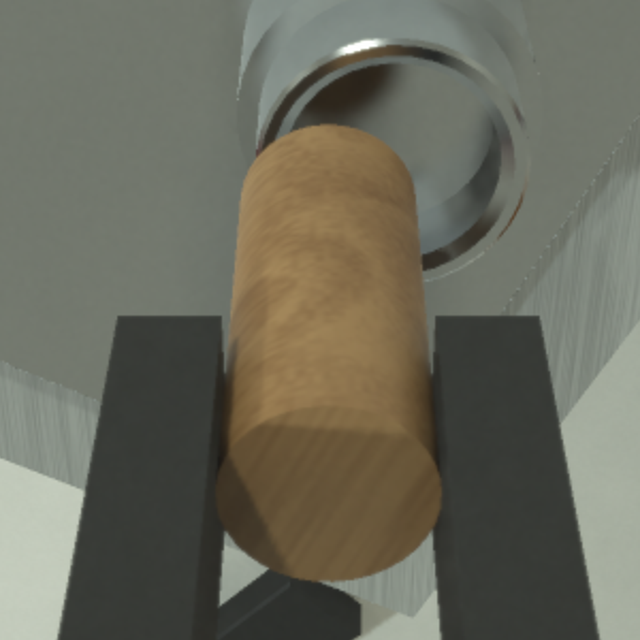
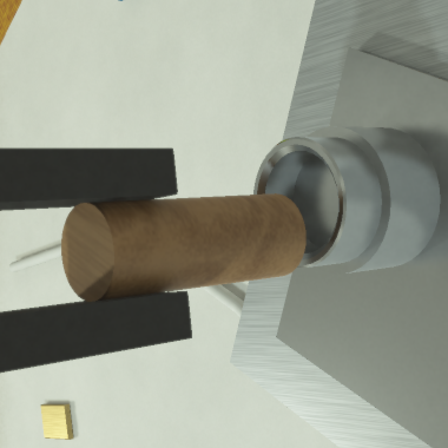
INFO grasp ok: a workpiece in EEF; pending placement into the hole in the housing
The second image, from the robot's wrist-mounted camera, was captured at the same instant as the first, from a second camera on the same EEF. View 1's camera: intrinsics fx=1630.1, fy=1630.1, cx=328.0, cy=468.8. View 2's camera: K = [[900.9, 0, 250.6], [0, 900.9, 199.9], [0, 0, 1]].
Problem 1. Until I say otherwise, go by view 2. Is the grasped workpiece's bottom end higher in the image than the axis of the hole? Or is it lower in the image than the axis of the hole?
lower
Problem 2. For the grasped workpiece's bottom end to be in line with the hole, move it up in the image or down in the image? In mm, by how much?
up, 5.5 mm
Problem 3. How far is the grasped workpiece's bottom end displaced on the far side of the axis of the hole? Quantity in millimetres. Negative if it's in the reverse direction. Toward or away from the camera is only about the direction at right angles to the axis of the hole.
-0.4
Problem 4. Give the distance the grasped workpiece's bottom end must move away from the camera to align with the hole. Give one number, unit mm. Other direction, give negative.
+0.4
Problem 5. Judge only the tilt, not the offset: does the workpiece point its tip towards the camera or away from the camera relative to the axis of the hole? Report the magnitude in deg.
0 degrees
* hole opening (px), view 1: x=393, y=170
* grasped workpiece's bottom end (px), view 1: x=328, y=205
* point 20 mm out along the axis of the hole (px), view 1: x=401, y=296
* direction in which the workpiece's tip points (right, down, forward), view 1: [0.00, -0.62, 0.79]
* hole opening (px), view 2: x=295, y=202
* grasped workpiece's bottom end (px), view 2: x=276, y=235
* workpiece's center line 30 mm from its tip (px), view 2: x=133, y=248
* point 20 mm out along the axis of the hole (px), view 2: x=209, y=207
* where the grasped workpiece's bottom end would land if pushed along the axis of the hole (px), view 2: x=299, y=233
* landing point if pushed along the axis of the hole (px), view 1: x=328, y=172
